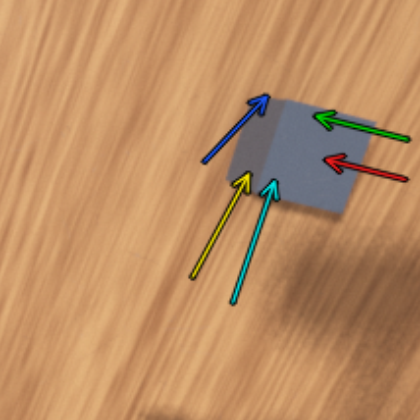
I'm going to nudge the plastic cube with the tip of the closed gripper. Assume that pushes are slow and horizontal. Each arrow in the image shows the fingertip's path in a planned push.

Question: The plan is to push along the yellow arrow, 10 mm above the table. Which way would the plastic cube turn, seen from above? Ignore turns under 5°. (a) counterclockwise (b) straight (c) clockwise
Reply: c
